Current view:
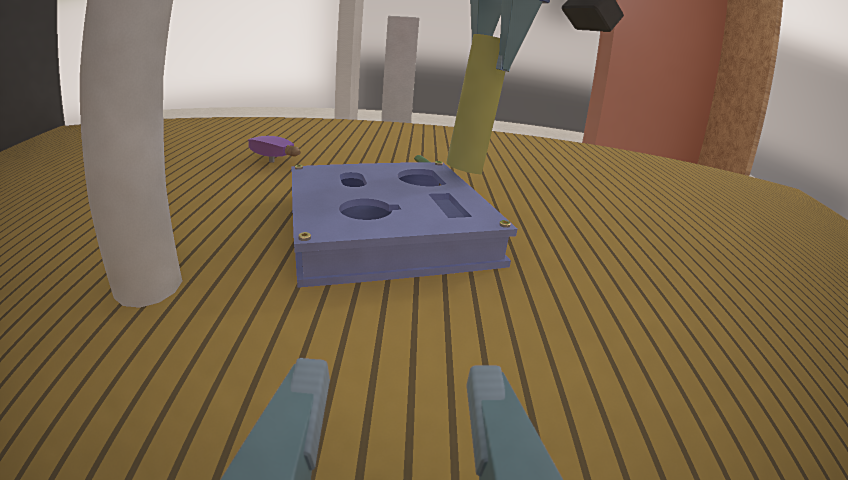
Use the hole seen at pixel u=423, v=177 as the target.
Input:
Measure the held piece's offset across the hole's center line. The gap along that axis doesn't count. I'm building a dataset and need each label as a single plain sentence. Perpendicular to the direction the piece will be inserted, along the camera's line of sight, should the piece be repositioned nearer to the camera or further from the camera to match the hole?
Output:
It should be repositioned nearer to the camera.
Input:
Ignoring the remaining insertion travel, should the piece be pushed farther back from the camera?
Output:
No.
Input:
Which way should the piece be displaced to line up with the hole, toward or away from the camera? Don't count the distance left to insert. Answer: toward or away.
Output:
toward
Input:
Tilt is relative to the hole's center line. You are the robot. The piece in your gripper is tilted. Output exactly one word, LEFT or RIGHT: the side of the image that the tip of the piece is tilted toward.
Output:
LEFT
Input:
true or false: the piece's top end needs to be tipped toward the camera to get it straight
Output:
true
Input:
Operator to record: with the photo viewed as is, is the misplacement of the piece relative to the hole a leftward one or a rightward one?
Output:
Rightward
